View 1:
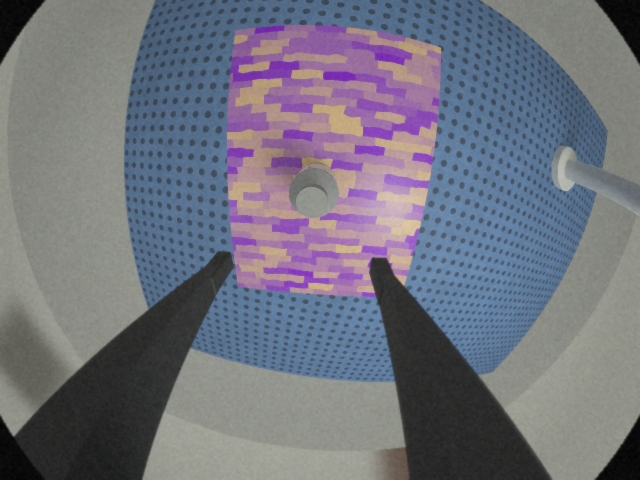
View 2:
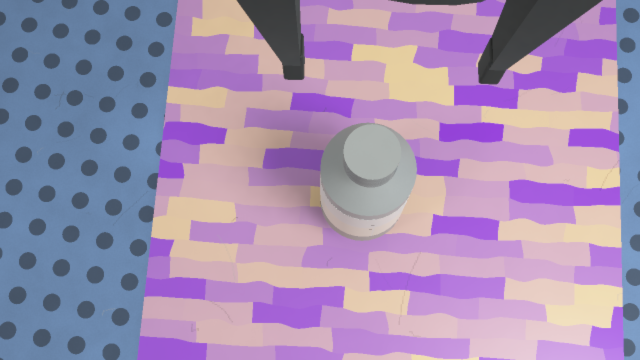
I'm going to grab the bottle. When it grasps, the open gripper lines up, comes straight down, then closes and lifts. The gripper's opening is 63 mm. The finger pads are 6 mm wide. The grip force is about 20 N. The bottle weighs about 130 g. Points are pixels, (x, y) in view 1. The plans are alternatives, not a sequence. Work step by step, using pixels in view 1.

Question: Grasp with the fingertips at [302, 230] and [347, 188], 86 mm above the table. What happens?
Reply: Way in: clear.
The fingers overlap it by 4 mm from their tips.
They meet a corner or a slope.
That's too steep for friction to hold.
Answer: It slips out as the fingers close.

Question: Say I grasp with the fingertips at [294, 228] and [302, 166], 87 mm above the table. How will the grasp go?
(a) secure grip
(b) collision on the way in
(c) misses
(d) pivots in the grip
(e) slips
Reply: Way in: clear.
The fingers overlap it by 22 mm from their tips.
They meet a corner or a slope.
That's too steep for friction to hold.
Answer: e

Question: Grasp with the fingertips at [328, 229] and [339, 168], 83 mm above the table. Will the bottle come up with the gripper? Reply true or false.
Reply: Way in: clear.
The fingers overlap it by 3 mm from their tips.
They meet a corner or a slope.
That's too steep for friction to hold.
Answer: false

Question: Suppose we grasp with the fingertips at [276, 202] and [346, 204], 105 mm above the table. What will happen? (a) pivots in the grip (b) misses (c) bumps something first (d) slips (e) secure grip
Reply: Way in: clear.
The fingers overlap it by 4 mm from their tips.
Width at the pads: 27 mm
Once gripped, the pads press on it head-on.
Weight: about 130 g
Center of mass: [315, 188], 2 mm horizontally from the middle of where it's gripped
The pads can hold that.
Answer: e

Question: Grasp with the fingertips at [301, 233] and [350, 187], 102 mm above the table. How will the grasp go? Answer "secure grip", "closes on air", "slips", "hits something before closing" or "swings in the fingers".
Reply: Way in: clear.
The fingers overlap it by 7 mm from their tips.
They meet a corner or a slope.
That's too steep for friction to hold.
Answer: slips

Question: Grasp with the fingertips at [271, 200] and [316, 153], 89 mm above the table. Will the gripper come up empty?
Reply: Way in: clear.
Between the pads: nothing. They close 9 mm to the side of it.
Answer: Yes.
